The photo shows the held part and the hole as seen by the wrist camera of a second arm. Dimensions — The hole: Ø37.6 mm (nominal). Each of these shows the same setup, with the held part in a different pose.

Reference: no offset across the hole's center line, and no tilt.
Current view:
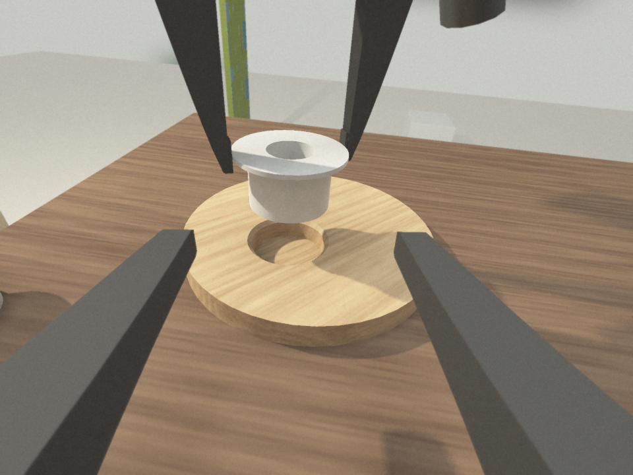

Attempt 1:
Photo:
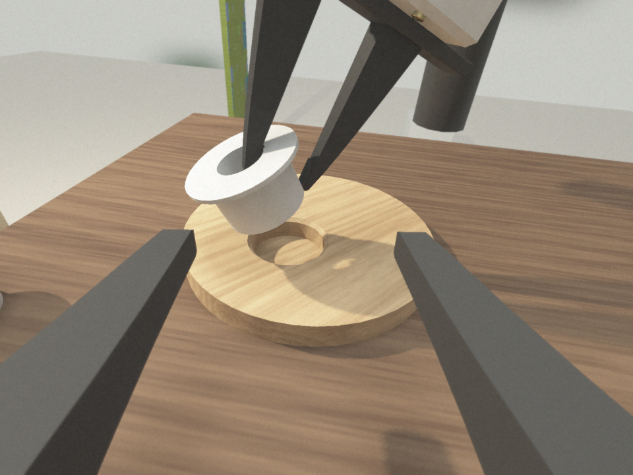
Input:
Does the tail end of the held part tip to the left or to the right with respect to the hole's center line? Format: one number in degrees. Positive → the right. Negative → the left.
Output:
-24
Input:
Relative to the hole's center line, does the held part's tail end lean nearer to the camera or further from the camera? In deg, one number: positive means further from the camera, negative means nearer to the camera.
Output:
-7
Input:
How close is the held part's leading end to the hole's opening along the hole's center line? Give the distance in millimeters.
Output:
22 mm

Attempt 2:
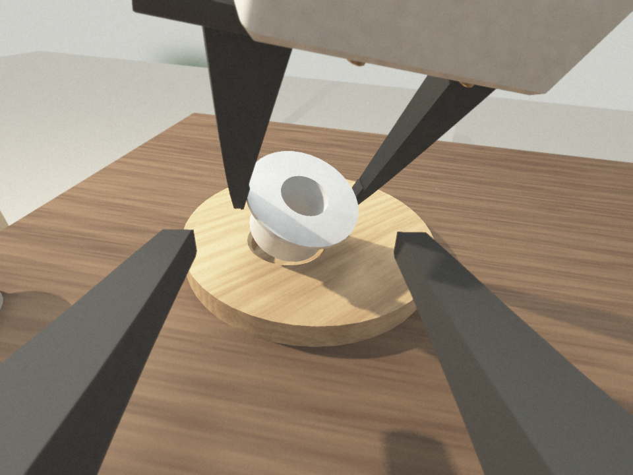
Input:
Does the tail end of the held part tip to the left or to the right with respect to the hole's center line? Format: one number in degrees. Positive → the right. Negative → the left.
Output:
16
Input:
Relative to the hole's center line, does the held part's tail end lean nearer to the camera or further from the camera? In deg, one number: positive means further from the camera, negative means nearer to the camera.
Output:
-22
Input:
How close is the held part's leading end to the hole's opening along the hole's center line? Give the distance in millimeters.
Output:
10 mm

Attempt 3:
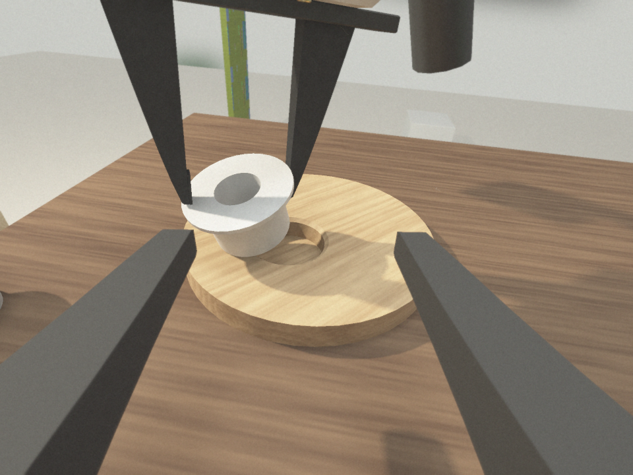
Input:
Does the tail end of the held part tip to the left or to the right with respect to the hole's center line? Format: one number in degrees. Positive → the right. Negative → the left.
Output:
-13
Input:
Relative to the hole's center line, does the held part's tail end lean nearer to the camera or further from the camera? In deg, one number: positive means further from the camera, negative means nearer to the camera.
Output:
-13
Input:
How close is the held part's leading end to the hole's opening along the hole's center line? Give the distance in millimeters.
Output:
6 mm
